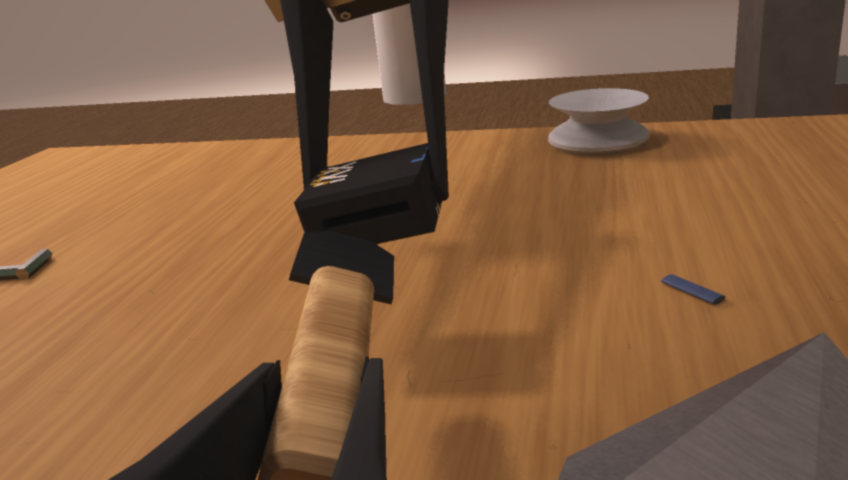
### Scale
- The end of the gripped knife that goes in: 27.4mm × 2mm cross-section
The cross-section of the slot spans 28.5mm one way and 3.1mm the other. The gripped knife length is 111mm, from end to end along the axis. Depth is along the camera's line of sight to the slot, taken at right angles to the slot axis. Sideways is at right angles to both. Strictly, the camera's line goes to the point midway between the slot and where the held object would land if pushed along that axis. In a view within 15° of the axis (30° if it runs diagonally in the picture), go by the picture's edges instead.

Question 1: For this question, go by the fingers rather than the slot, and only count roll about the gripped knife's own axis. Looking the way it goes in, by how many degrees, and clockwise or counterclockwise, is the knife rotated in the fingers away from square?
It's rotated 18° clockwise away from square.

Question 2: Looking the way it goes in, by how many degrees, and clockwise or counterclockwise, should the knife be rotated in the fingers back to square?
It should be rotated 18° counterclockwise back to square.

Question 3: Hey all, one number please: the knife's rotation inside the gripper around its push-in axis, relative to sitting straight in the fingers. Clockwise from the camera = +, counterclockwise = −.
18°

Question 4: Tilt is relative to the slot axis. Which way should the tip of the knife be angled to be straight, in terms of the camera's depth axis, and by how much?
Toward the camera, 4°

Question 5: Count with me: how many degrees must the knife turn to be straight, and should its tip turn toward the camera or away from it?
4 degrees, toward the camera.

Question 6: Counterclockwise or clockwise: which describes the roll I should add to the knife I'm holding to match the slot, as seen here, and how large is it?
Counterclockwise, 31°.

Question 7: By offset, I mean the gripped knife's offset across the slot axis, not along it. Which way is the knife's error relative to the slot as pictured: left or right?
Left

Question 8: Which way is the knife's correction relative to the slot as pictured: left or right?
Right

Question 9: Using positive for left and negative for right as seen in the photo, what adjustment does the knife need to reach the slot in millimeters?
-1.0 mm

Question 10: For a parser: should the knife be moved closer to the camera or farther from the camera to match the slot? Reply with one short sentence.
It should be moved closer to the camera.

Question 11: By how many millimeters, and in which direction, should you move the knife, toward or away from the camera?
3.7 mm toward the camera

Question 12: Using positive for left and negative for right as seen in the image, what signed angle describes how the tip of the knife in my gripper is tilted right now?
7°
